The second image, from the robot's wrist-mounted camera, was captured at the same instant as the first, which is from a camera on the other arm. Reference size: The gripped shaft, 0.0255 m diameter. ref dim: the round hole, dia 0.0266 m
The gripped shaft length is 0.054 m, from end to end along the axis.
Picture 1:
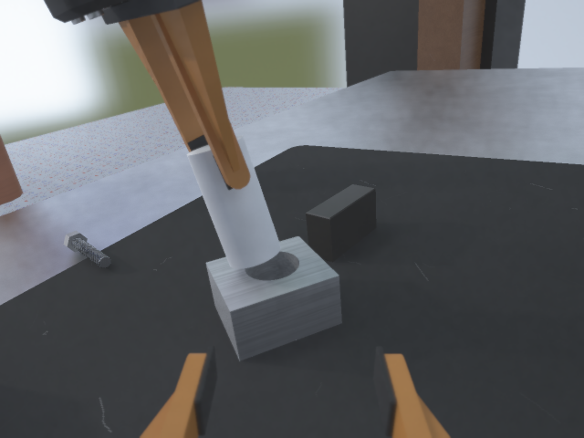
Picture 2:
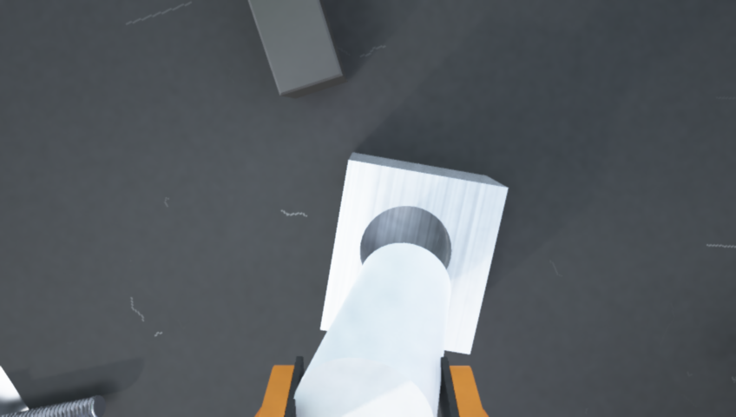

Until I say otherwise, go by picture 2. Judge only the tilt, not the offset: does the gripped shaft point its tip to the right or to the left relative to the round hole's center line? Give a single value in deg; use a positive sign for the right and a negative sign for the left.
+12.4
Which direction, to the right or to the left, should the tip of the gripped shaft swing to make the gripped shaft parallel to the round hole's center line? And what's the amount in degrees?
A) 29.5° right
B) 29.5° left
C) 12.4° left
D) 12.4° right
C
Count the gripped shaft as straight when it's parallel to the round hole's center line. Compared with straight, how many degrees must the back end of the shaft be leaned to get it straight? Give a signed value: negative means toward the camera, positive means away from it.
-3.8°
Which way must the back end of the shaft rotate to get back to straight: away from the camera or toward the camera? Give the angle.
Toward the camera, 3.8°
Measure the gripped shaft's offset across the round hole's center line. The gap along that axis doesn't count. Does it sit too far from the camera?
Yes.
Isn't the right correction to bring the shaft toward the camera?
Yes
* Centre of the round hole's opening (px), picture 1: [272, 265]
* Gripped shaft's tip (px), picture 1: [255, 255]
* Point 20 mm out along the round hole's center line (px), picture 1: [267, 228]
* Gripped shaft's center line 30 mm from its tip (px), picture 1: [233, 196]
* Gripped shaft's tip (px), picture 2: [403, 286]
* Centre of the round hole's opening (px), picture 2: [405, 250]
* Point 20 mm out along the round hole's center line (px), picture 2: [410, 272]
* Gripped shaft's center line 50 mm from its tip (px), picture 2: [366, 406]
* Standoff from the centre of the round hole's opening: 8.3 mm
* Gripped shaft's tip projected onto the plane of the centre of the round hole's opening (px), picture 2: [402, 276]
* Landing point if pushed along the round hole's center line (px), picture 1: [257, 270]
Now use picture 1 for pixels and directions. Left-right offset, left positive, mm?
7.3 mm
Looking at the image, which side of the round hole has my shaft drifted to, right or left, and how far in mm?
Left, 7.3 mm
